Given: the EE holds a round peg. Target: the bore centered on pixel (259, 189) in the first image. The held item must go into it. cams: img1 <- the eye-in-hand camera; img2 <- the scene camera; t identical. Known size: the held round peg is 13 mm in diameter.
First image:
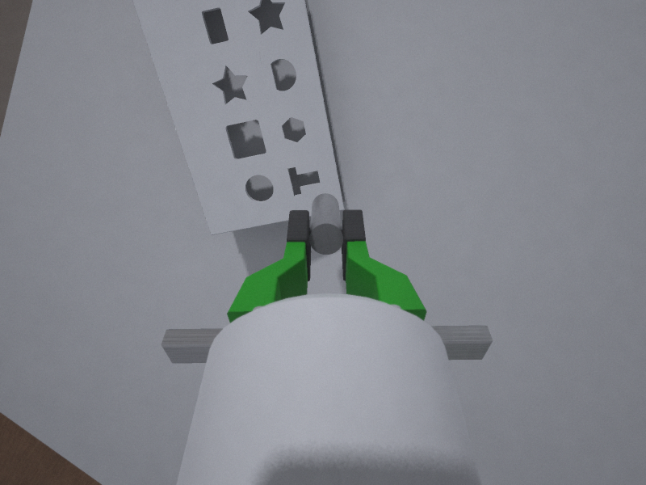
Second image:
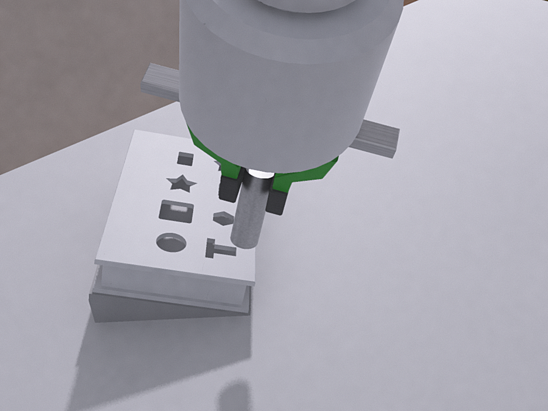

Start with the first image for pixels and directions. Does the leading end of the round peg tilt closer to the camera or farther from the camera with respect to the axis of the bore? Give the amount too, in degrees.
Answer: 2° closer
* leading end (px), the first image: [325, 206]
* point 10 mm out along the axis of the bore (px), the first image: [256, 193]
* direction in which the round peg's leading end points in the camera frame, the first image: [-0.02, -0.39, 0.92]
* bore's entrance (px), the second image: [171, 242]
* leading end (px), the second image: [244, 239]
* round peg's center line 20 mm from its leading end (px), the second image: [252, 205]
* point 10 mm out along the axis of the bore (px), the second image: [173, 226]
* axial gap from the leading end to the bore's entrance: 17.0 mm
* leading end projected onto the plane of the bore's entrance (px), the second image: [237, 267]
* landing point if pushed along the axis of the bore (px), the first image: [325, 197]
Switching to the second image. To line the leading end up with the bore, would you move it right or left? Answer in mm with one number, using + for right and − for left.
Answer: -33.2
